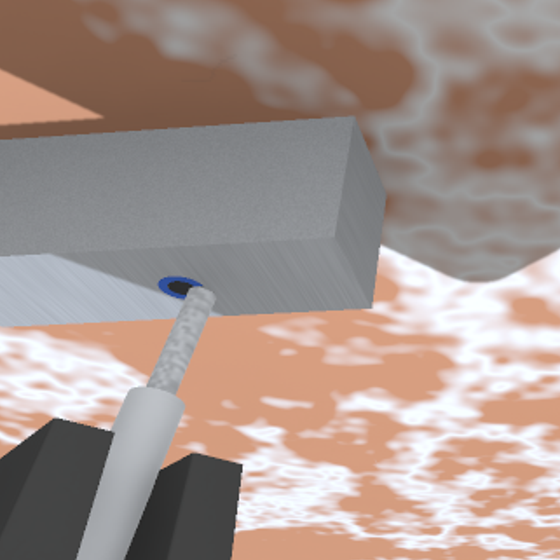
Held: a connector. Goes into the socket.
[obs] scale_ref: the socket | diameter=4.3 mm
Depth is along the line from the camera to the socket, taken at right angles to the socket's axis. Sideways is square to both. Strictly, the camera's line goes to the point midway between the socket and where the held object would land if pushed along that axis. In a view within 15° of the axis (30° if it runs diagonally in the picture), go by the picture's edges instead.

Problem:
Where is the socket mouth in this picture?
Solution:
(182, 288)

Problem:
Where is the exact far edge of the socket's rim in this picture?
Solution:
(180, 294)

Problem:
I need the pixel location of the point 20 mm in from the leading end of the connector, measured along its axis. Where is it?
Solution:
(150, 413)

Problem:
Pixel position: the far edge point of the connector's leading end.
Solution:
(202, 295)

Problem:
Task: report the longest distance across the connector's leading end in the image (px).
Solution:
20 px

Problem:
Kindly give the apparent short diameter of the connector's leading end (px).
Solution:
9 px

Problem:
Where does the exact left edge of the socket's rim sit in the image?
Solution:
(167, 285)

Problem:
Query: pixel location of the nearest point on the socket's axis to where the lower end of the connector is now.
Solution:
(179, 298)

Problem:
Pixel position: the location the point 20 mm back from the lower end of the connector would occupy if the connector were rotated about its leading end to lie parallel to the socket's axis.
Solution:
(169, 419)

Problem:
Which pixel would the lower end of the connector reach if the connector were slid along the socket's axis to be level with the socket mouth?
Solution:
(206, 281)

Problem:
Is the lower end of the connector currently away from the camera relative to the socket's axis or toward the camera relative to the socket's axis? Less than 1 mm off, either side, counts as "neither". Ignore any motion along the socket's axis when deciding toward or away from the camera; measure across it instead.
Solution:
Toward

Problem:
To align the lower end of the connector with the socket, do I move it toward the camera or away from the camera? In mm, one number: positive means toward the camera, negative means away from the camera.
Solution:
-3.7

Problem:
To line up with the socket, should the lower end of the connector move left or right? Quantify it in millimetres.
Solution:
Left, 3.1 mm

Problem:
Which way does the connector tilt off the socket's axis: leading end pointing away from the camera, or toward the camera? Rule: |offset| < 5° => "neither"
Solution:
neither

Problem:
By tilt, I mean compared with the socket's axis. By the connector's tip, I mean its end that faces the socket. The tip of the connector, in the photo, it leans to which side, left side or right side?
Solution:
right

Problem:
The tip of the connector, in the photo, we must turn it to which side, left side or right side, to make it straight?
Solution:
left

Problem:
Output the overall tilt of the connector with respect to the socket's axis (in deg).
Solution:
7°
